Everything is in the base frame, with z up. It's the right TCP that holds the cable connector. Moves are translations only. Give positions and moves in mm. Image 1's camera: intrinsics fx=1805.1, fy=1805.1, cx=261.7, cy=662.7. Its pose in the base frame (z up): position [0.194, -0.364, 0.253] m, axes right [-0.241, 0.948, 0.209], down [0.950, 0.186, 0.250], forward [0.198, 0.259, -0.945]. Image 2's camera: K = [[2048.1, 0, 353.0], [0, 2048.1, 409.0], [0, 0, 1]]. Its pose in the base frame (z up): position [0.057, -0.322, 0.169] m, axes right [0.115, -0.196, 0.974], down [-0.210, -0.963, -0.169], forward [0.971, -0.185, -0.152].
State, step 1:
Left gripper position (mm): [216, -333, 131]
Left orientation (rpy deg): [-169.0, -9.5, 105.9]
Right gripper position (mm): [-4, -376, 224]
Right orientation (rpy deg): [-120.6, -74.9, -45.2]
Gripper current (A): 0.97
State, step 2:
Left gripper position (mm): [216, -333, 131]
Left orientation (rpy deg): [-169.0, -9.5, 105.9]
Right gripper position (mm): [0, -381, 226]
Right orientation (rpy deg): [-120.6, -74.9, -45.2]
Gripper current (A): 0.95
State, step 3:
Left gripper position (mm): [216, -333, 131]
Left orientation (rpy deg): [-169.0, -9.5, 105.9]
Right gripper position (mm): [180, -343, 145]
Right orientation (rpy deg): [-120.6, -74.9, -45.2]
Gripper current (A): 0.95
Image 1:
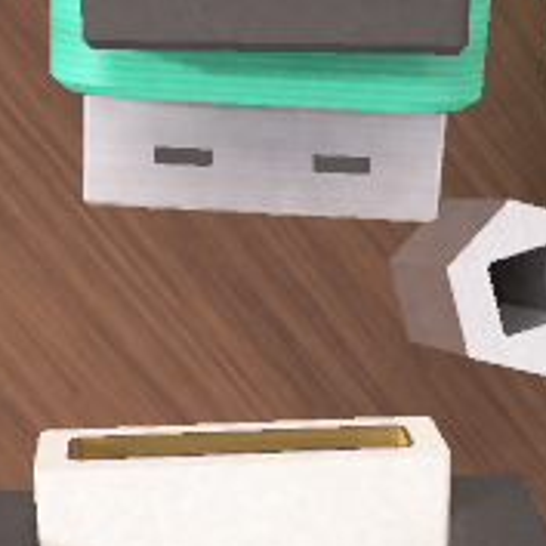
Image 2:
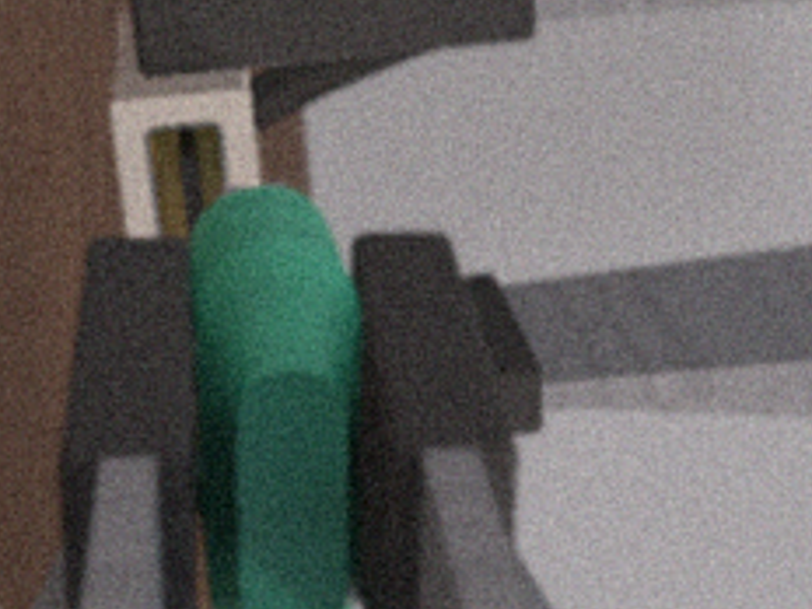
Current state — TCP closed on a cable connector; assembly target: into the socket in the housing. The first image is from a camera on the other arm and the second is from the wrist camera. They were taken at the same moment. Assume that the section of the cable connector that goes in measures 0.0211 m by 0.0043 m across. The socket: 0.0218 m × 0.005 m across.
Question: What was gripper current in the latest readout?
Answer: 0.95 A

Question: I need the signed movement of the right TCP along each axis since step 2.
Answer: [180, 38, -81]
